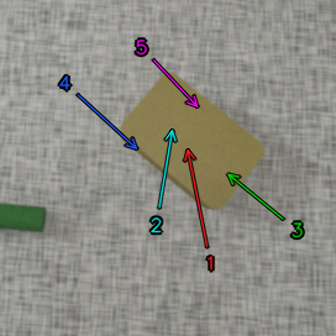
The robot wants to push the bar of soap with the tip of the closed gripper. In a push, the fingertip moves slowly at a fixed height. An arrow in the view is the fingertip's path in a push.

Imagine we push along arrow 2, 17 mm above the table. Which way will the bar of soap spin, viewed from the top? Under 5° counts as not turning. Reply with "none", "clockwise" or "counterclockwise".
clockwise
